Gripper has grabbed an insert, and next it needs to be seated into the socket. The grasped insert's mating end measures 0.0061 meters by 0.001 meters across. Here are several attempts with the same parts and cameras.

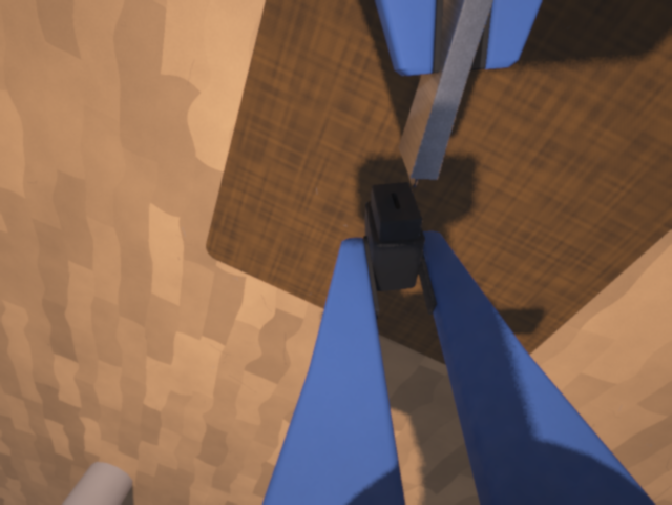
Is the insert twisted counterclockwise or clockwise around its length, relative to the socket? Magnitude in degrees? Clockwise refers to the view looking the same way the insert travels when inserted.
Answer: 0°
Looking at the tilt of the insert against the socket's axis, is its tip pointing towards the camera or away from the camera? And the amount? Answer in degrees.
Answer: Towards, 2°
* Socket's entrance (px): (395, 200)
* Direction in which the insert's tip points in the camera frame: [-0.10, 0.68, 0.72]
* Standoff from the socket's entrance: 3.2 mm

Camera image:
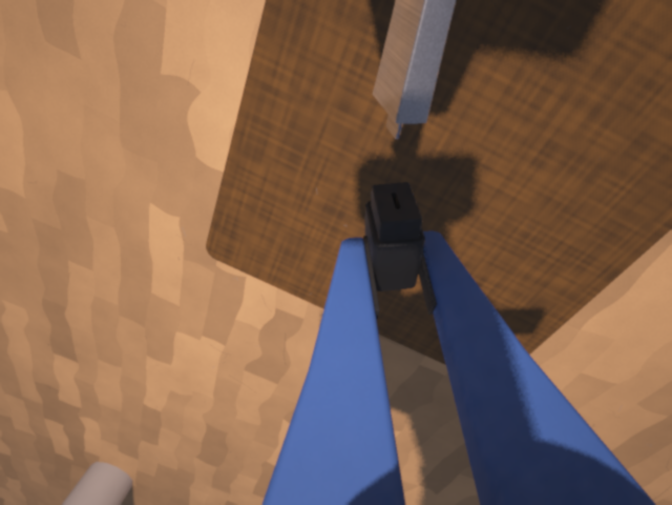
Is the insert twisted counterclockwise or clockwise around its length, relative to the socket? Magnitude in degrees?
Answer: Counterclockwise, 10°
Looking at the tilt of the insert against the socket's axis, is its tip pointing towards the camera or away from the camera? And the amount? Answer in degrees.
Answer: Towards, 3°
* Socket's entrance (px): (395, 200)
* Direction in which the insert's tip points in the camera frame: [-0.11, 0.70, 0.70]
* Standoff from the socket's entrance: 18.6 mm

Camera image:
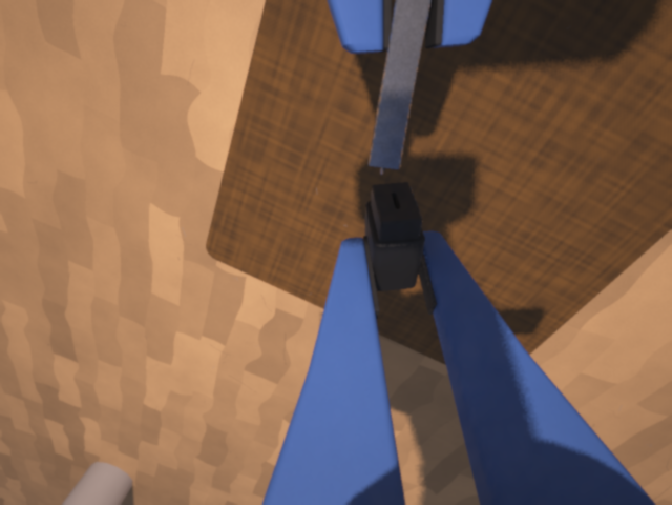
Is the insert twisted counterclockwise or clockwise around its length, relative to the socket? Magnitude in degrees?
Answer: Clockwise, 13°
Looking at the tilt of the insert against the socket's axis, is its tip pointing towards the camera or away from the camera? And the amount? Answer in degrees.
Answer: Away, 7°
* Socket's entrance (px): (395, 200)
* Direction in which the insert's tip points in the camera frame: [-0.03, 0.58, 0.81]
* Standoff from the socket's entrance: 9.9 mm

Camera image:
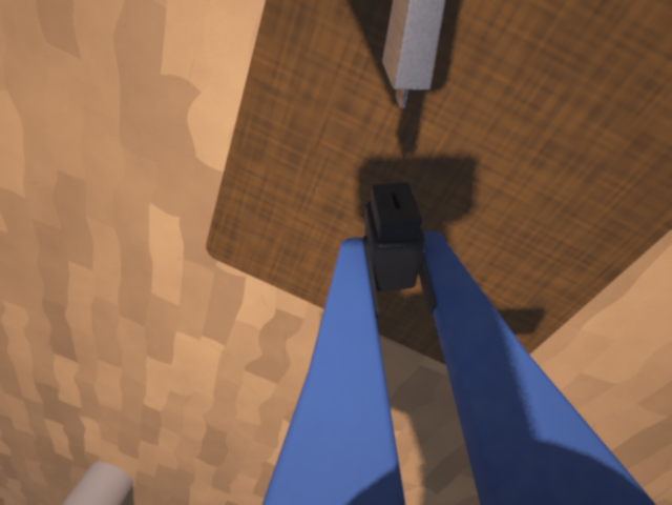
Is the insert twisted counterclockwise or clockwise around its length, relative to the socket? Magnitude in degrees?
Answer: Clockwise, 1°
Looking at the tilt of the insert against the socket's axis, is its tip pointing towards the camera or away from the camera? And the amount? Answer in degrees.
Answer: Towards, 1°
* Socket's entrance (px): (395, 200)
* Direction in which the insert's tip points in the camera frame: [-0.04, 0.68, 0.73]
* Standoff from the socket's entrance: 24.6 mm

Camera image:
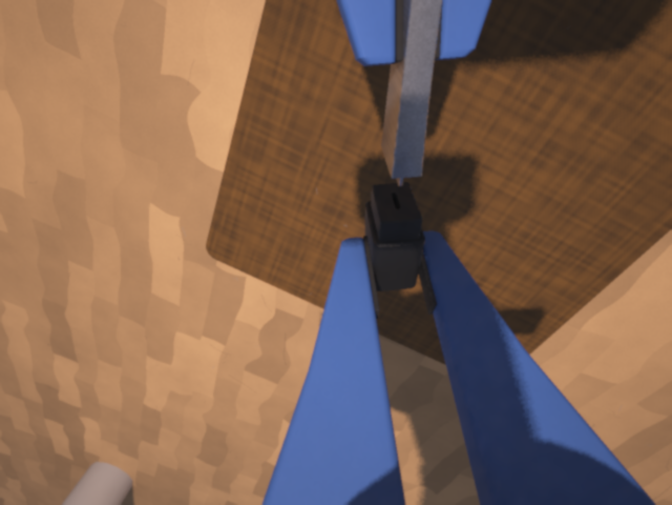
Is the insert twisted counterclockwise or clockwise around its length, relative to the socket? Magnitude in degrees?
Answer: 0°
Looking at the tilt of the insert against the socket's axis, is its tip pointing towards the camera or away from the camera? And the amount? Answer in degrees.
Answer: 0°
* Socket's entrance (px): (395, 200)
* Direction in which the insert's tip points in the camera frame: [0.04, 0.67, 0.74]
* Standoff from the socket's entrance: 6.6 mm

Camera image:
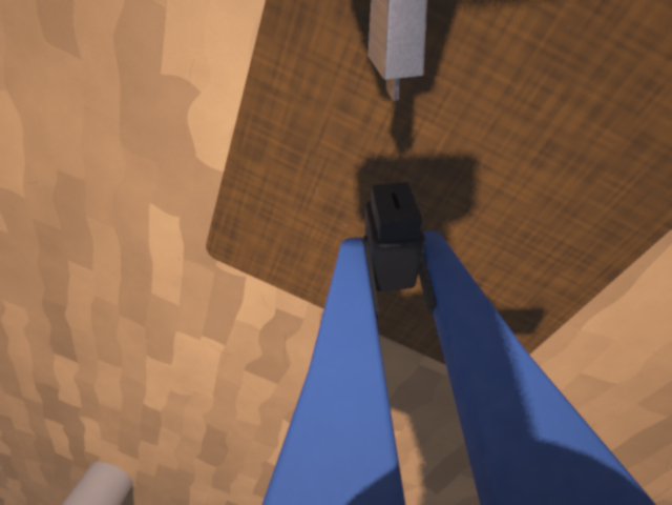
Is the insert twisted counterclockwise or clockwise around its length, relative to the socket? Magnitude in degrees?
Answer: Counterclockwise, 3°
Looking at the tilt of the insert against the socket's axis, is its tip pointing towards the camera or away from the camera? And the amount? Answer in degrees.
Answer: Towards, 2°
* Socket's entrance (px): (395, 200)
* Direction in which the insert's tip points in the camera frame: [0.06, 0.71, 0.70]
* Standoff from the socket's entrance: 27.3 mm

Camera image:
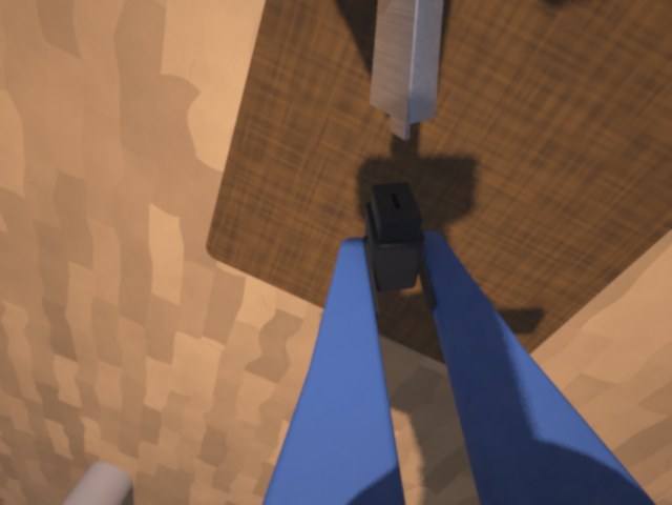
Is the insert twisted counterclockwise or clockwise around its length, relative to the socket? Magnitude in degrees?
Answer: Counterclockwise, 23°
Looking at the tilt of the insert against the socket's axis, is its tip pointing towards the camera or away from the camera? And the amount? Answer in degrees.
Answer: Towards, 5°
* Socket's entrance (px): (395, 200)
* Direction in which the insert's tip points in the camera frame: [0.05, 0.74, 0.67]
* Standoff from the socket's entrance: 18.4 mm

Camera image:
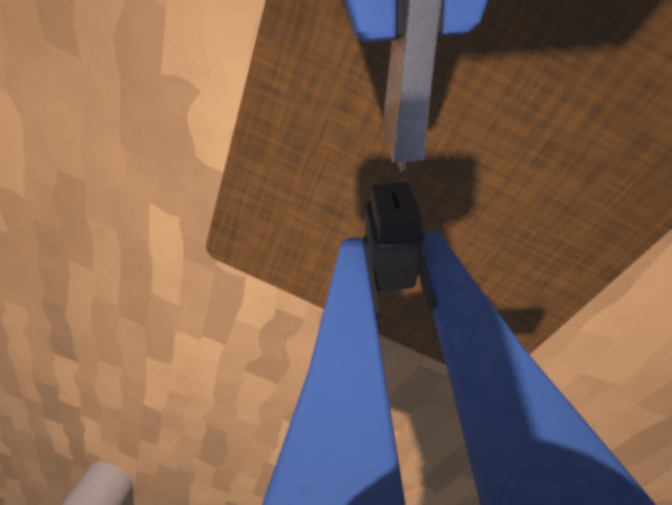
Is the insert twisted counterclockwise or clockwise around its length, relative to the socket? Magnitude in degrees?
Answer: 0°
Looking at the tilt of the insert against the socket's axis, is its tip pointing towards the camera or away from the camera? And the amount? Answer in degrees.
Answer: 0°
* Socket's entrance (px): (395, 200)
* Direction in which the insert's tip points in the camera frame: [0.04, 0.68, 0.73]
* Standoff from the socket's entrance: 10.3 mm
